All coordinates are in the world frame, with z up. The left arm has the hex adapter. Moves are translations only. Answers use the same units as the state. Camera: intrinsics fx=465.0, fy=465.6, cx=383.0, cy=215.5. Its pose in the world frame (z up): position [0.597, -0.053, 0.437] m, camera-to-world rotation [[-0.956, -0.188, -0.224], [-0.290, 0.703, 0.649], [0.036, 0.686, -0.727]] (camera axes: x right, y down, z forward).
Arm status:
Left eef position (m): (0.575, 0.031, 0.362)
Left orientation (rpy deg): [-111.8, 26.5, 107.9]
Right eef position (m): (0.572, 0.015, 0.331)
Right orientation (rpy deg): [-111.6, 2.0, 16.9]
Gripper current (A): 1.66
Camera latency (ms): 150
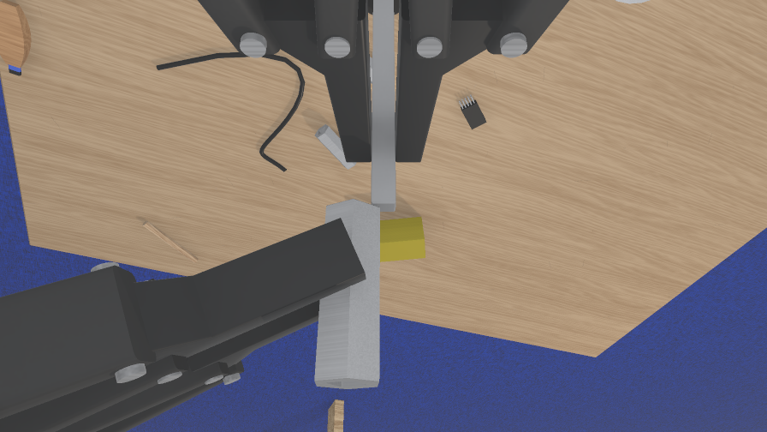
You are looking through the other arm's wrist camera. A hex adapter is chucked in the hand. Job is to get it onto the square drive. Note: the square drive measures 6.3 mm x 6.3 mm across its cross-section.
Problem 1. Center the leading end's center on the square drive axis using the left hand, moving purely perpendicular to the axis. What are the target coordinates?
(0.568, 0.028, 0.363)

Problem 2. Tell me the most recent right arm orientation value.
[-111.6, 2.0, 16.9]
